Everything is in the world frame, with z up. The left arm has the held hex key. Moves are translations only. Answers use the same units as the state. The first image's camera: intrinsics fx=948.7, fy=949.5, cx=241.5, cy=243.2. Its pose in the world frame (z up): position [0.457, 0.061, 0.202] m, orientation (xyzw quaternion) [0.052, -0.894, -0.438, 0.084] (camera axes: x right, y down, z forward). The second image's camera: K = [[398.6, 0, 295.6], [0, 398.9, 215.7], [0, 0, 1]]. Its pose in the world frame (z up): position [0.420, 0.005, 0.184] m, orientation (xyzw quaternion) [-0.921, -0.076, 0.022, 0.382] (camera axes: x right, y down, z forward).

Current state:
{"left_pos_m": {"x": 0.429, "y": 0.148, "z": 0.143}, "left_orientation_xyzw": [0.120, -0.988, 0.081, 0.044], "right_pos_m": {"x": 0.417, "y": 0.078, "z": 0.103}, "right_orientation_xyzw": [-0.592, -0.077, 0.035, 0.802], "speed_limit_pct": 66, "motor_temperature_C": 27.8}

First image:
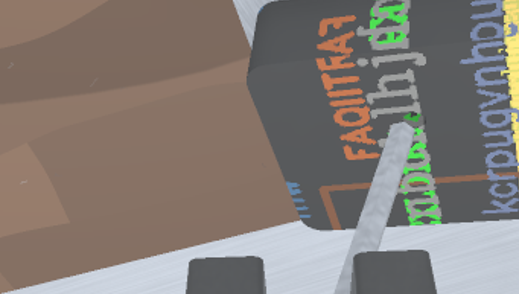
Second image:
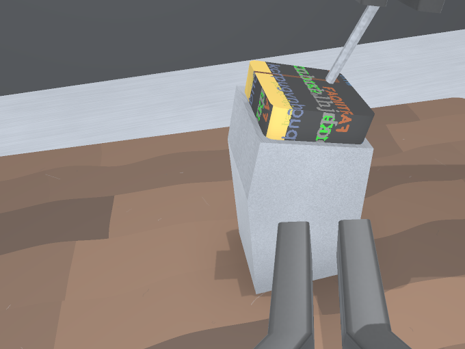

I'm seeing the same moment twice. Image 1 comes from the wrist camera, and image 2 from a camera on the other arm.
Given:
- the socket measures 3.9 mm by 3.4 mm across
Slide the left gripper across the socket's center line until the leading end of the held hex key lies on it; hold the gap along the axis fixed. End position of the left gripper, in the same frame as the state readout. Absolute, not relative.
{"x": 0.425, "y": 0.156, "z": 0.143}
